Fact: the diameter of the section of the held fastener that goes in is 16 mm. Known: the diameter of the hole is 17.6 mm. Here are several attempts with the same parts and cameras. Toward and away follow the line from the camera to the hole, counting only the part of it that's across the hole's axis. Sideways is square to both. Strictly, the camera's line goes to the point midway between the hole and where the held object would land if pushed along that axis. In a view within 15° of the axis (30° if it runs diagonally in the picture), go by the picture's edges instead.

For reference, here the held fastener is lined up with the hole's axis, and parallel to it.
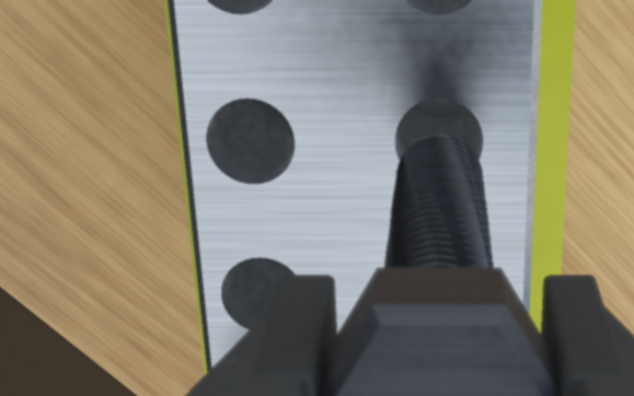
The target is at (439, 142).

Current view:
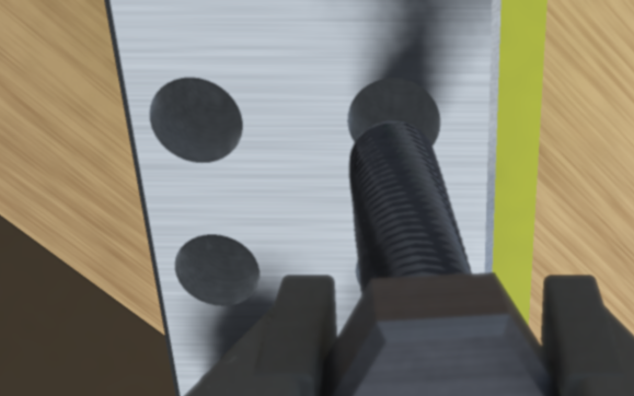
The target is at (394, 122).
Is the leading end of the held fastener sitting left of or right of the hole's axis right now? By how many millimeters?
right, 0.4 mm

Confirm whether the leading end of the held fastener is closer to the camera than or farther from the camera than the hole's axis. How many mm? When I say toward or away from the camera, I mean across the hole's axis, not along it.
farther, 1.6 mm

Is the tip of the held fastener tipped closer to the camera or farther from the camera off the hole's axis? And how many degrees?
farther, 7°
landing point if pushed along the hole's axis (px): (395, 130)

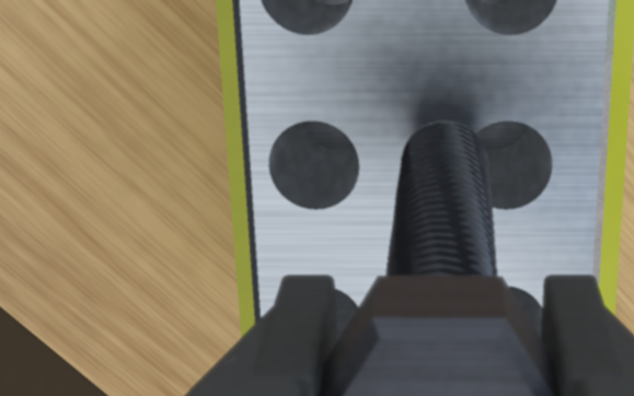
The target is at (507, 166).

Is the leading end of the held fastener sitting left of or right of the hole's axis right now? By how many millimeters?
left, 12.2 mm

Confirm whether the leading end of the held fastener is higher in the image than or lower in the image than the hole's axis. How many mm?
higher, 4.5 mm

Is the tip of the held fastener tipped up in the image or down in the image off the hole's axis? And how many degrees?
up, 6°
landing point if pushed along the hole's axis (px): (443, 143)

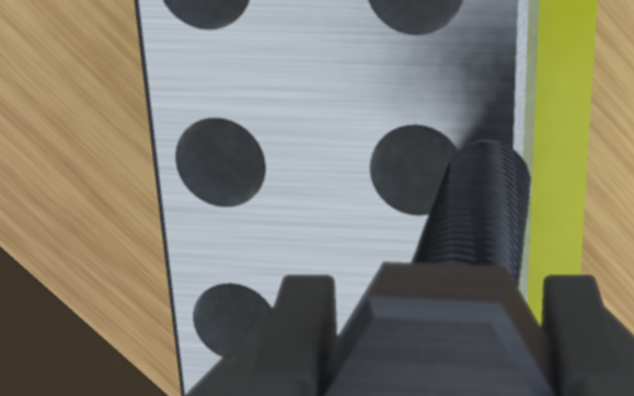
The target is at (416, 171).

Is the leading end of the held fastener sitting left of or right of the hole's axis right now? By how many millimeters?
right, 12.8 mm

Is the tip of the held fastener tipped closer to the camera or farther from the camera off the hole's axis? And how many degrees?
farther, 1°
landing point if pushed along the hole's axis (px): (488, 175)

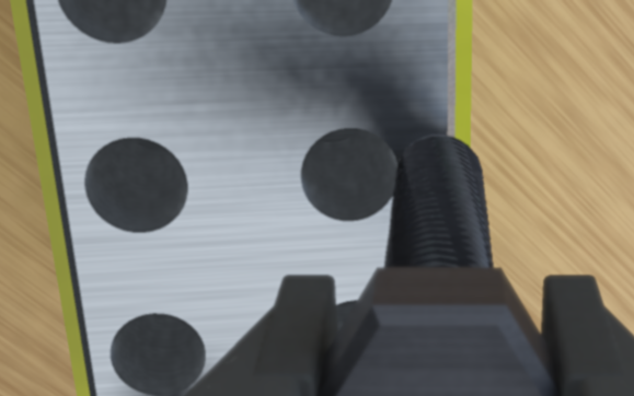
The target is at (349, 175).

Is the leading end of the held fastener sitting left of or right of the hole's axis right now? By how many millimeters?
right, 15.0 mm

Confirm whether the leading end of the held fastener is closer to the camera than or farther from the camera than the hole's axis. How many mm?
farther, 5.5 mm

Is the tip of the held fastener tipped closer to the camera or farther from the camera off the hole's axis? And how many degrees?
farther, 3°
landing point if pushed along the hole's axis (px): (437, 172)

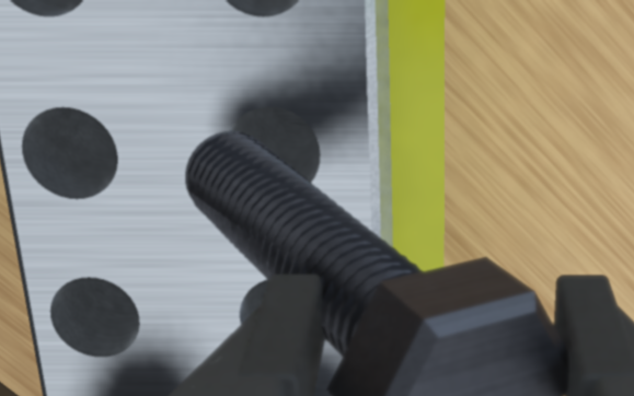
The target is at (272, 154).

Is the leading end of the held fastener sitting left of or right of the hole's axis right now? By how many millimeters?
left, 5.5 mm
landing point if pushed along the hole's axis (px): (239, 151)

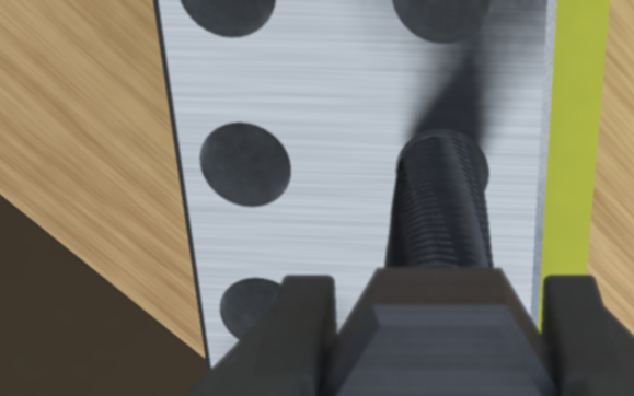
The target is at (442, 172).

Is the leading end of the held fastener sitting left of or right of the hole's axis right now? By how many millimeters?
left, 0.5 mm

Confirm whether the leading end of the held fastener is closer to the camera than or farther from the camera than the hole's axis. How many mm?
closer, 2.3 mm

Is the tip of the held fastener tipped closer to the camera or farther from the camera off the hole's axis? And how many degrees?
farther, 8°
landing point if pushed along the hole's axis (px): (441, 161)

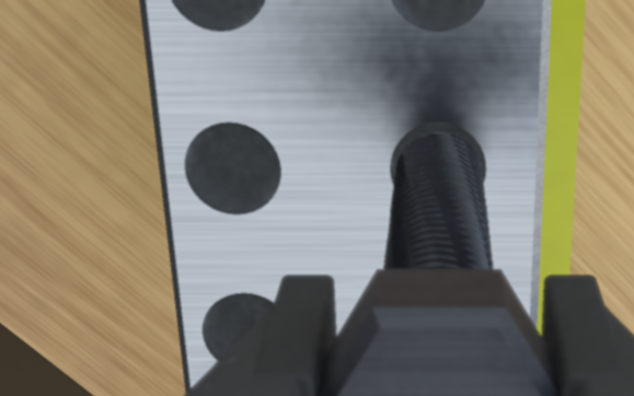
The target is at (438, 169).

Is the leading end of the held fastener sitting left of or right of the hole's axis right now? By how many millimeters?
0.0 mm

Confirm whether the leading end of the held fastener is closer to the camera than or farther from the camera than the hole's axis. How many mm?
farther, 0.1 mm

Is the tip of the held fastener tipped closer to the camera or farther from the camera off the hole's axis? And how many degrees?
0°
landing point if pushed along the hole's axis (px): (438, 169)
